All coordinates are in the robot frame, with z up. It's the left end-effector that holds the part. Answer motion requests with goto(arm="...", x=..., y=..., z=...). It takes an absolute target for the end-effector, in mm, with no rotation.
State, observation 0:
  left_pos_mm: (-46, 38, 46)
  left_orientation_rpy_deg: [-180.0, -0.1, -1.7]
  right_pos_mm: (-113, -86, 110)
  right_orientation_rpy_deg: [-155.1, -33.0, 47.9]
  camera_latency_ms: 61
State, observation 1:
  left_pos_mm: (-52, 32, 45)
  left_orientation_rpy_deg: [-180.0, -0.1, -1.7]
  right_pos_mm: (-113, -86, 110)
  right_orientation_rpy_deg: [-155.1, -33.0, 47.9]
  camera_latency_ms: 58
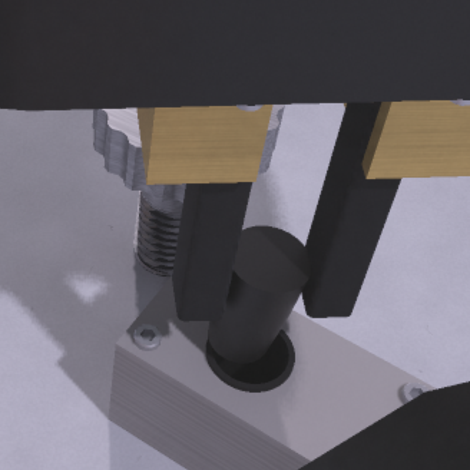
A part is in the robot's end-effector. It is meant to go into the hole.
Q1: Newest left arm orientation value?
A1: [-180.0, -0.1, -1.7]
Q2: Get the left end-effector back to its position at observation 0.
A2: goto(arm="left", x=-46, y=38, z=46)
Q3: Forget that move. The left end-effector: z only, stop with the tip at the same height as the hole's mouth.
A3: goto(arm="left", x=-52, y=32, z=42)
